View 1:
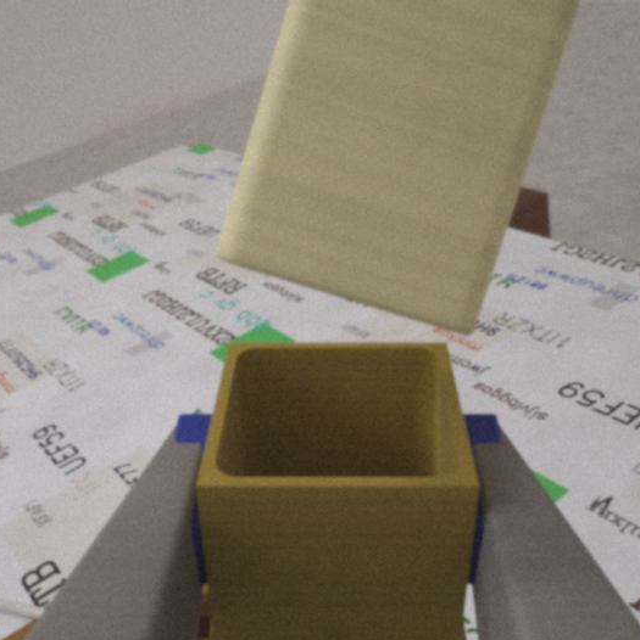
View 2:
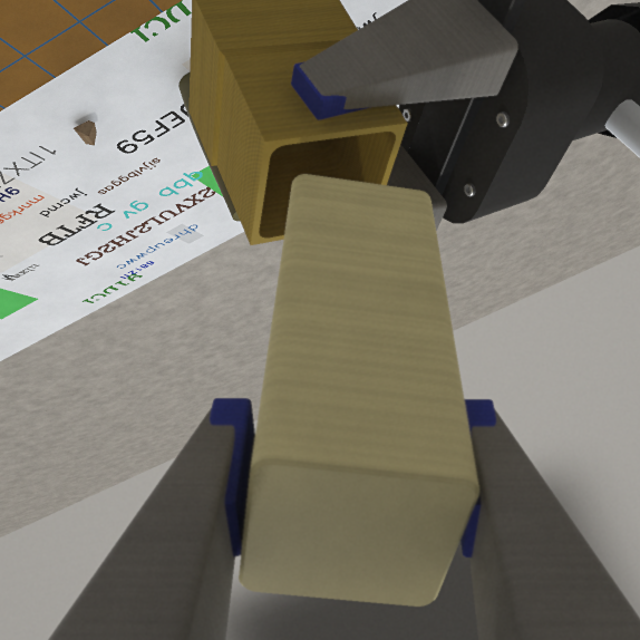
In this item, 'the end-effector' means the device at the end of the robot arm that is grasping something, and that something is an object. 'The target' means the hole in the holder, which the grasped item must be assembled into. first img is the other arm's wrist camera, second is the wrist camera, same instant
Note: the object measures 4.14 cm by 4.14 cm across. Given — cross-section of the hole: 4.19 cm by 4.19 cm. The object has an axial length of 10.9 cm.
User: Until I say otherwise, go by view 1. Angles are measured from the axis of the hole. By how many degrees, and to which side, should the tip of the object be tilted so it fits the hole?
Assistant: 17° to the right
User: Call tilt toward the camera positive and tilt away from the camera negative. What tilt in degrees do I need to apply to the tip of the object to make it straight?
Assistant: -27°
